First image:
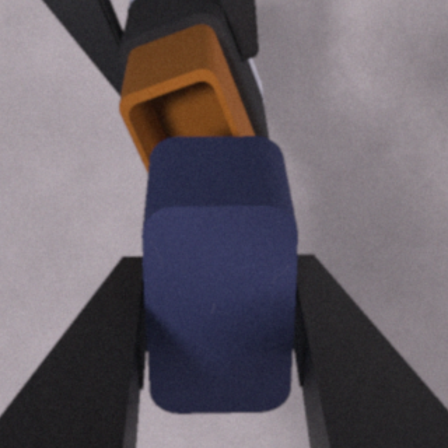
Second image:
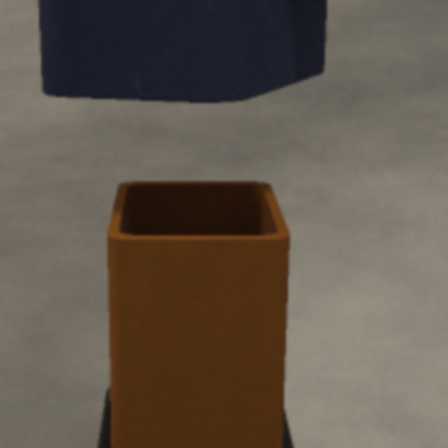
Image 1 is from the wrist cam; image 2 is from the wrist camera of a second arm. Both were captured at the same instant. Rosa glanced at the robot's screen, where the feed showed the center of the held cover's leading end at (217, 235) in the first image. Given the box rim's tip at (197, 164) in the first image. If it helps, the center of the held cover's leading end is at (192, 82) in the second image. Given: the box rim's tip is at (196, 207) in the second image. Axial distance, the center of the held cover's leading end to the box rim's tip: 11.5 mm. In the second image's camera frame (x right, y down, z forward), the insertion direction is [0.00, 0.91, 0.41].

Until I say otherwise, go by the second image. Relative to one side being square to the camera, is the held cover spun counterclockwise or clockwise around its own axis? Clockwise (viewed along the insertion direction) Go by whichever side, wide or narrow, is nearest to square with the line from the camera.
clockwise
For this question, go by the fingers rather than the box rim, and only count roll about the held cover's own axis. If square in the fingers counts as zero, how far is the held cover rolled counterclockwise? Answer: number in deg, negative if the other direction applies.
0
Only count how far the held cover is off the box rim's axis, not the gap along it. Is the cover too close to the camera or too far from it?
Too far
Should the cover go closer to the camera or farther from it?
Closer
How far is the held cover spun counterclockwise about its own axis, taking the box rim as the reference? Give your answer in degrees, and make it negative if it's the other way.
-20
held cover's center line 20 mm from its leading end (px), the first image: (219, 304)
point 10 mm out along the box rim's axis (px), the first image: (197, 191)
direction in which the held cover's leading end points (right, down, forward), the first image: [-0.03, -0.48, 0.88]
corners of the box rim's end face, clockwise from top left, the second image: (119, 181), (269, 181), (292, 240), (105, 240)
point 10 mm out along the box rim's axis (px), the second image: (197, 106)
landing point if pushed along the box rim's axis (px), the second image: (192, 193)
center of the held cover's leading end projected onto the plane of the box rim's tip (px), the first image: (215, 202)
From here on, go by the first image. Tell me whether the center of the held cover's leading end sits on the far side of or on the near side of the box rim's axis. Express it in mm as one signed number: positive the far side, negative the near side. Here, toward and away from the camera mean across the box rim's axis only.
7.5
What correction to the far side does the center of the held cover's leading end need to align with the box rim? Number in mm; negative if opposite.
-7.5
